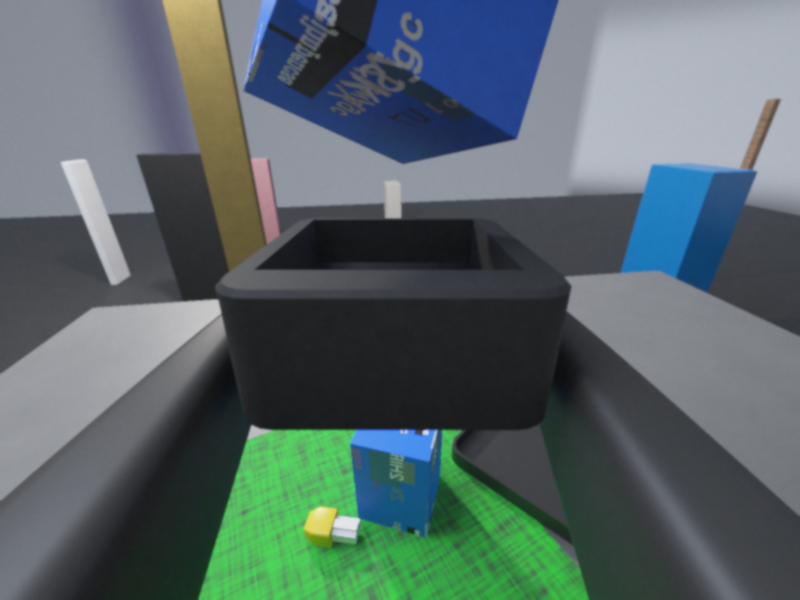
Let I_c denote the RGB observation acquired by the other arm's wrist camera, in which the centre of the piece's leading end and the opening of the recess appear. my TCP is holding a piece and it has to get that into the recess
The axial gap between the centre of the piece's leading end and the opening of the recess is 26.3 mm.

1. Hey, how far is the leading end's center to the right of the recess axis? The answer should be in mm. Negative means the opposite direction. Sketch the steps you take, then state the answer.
Leading end at (366, 113), recess at (391, 238)
Gap along the axis ≈ 26.3 mm
Pushed straight in, it lands at (370, 233)
Its miss has a component of 21.3 px to the left
Scale that way ≈ 4.15 px/mm
Offset = 21.3 / 4.15 = 5.1 mm
Answer: -5.1
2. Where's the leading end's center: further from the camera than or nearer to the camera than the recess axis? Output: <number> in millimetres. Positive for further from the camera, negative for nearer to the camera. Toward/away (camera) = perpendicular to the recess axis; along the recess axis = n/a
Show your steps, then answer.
Leading end at (366, 113), recess at (391, 238)
Gap along the axis ≈ 26.3 mm
Pushed straight in, it lands at (370, 233)
Its miss has a component of 5.3 px further from the camera
Scale that way ≈ 0.94 px/mm
Offset = 5.3 / 0.94 = 5.6 mm
Answer: 5.6
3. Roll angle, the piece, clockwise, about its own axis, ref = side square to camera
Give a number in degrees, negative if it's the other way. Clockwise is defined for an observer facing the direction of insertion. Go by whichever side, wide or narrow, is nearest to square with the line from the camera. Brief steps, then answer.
Across its leading end, its midline runs from (255, 56) to (447, 155)
Square to the camera, that would run from (257, 72) to (462, 149)
So it's rolled about 19° anticlockwise
Answer: -19
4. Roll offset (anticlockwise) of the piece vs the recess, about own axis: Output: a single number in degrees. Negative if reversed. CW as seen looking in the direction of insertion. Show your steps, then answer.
Across its leading end, its midline runs from (255, 56) to (447, 155)
Matched to the recess, that would run from (261, 80) to (466, 144)
So it's rolled about 27° anticlockwise
Answer: 27
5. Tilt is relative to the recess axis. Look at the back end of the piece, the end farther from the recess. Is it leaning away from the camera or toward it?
Away
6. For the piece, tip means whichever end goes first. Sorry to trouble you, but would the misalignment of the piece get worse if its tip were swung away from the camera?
No
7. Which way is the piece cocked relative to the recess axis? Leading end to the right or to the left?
left
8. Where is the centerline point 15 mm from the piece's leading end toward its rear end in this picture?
(384, 42)
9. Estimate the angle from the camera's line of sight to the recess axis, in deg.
77
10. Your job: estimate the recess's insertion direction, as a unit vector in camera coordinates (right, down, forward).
[0.00, 0.91, 0.40]
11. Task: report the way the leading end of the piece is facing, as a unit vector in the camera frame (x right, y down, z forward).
[-0.27, 0.96, 0.11]
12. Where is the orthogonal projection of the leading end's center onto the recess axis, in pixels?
(390, 111)
